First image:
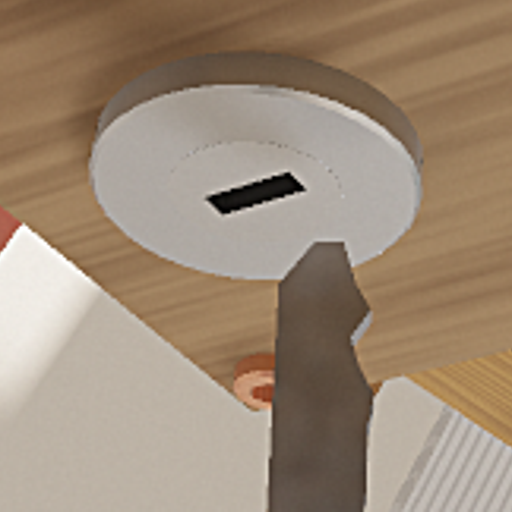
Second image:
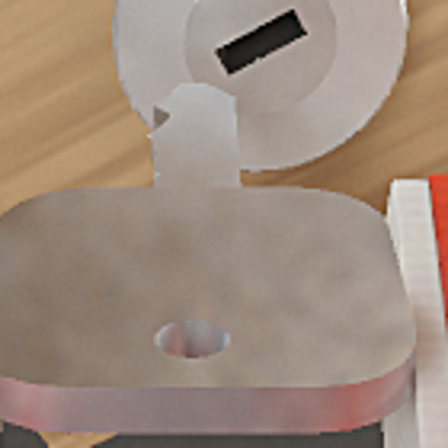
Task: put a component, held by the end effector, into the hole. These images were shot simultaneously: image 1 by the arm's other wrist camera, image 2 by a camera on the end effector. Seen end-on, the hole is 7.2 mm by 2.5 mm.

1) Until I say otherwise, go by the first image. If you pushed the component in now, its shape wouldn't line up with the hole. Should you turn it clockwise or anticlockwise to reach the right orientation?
Turn it anticlockwise.
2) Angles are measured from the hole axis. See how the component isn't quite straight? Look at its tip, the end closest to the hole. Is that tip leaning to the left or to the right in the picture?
Left
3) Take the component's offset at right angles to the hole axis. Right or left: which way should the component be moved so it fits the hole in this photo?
left
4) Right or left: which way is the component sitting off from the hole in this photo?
right
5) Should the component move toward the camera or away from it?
away
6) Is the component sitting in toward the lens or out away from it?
in
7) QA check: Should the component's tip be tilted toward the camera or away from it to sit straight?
The tip should be tilted 3° away from the camera.
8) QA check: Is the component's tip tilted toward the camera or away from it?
The tip is tilted 3° toward the camera.
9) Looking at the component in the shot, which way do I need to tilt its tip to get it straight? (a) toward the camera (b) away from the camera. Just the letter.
b
